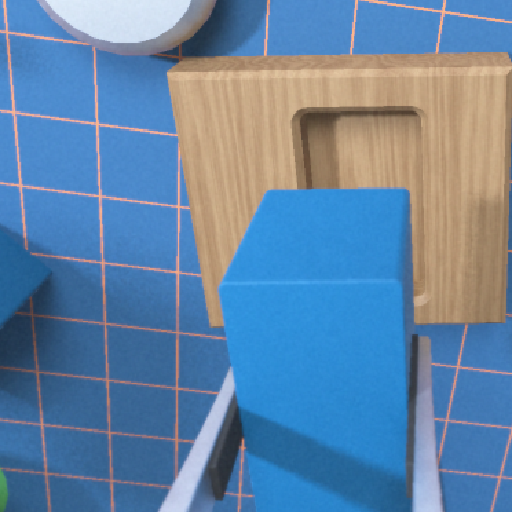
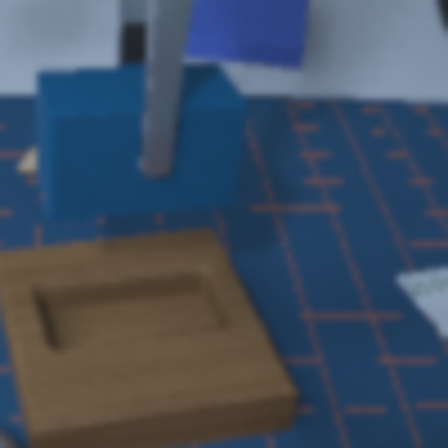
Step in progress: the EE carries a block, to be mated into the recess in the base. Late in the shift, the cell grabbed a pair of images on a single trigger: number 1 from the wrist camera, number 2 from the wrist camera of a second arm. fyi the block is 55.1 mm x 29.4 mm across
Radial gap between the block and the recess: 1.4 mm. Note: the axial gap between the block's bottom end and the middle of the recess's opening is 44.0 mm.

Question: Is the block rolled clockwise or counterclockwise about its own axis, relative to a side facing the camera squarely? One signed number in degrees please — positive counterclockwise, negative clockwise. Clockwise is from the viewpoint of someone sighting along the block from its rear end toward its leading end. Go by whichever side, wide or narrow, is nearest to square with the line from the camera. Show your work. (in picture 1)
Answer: Across its leading end, its midline runs from (278, 302) to (413, 300)
Square to the camera, that would run from (278, 289) to (412, 313)
So it's rolled about 13° counterclockwise
Answer: 13
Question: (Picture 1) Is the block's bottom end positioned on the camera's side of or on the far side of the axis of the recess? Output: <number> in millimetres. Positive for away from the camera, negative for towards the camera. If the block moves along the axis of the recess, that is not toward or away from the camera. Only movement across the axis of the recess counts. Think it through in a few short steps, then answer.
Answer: Picture 1: leading end at (346, 301), recess at (365, 212)
Picture 2: leading end at (133, 187), recess at (133, 304)
Let g be the gap along the axis, d the offset away from picture 1's camera, and s the offset to the right in picture 1
s ≈ -0.3 mm
In picture 1 it looks 19.6 mm out along the axis: 0.47 g + 0.88 d = 19.6
In picture 2 it looks 34.6 mm out along the axis: 0.79 g + 0.01 d + 0.61 s = 34.6
Solving: g = 44.0 mm, d = -1.3 mm
Answer: -1.3
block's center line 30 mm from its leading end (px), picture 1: (326, 402)
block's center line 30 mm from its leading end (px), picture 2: (139, 96)
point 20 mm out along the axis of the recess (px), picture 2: (135, 253)
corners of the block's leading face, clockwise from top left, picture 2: (34, 170), (209, 157), (237, 206), (49, 222)
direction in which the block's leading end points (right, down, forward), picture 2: [-0.08, 0.75, 0.66]
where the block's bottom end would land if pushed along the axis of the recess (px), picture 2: (129, 305)
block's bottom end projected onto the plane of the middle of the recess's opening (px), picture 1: (365, 209)
